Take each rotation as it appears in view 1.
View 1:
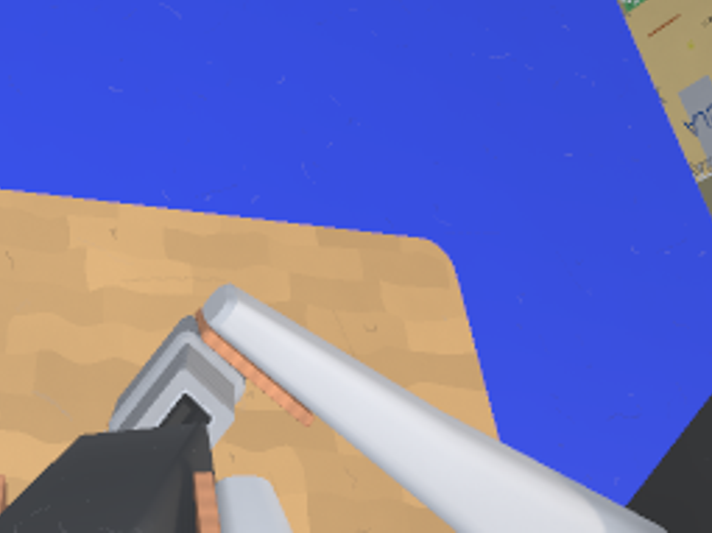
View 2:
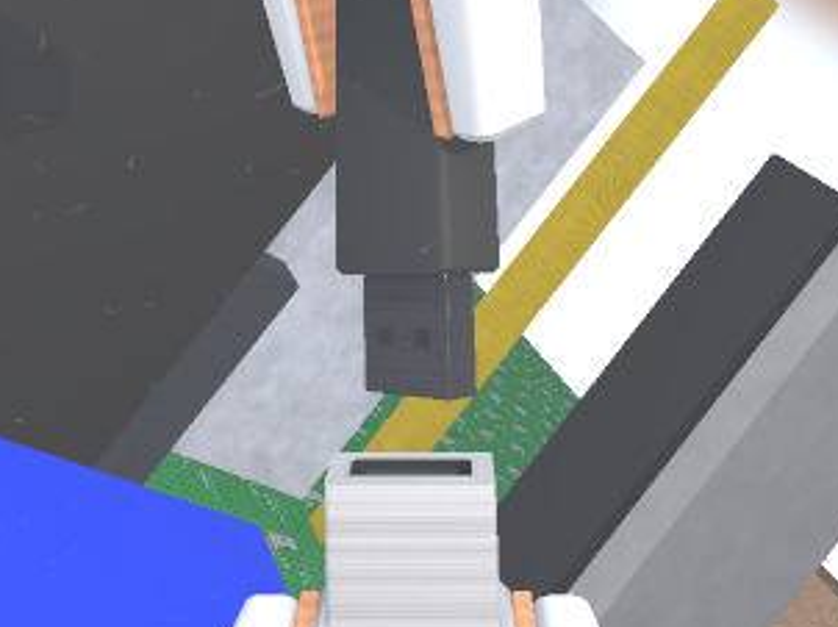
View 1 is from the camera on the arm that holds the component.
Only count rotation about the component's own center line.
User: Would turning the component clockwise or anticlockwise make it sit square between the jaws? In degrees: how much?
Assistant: Clockwise, 7.0°
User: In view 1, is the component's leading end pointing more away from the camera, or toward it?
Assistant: Away
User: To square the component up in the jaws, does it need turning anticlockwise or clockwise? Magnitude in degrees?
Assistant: Clockwise, 7.0°
